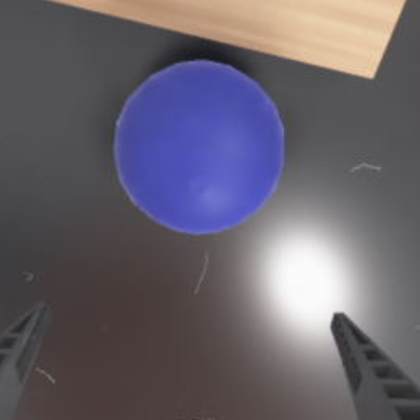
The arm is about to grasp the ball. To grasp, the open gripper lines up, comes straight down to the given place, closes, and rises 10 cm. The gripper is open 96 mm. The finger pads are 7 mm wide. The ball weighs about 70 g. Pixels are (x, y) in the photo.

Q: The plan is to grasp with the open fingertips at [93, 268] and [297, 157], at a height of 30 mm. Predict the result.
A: A finger catches its edge, and pushes it aside.
